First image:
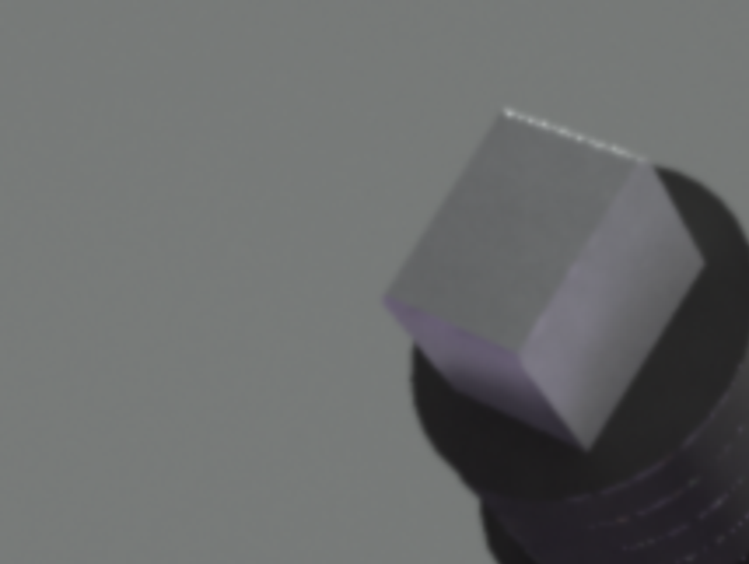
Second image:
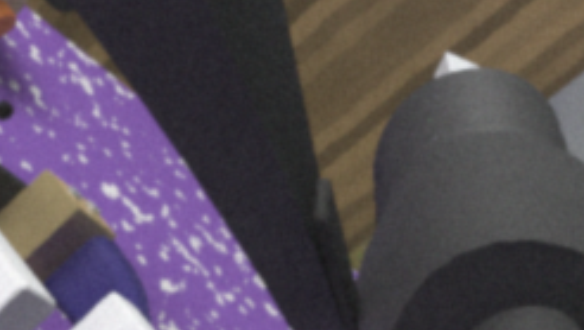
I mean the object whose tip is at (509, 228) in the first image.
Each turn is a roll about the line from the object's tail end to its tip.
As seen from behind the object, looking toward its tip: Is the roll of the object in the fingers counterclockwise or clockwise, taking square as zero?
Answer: clockwise

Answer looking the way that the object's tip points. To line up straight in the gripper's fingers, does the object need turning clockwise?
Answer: no

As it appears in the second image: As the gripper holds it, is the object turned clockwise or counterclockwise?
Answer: clockwise

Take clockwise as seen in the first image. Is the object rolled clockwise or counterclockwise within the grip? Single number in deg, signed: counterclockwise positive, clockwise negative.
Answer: 27
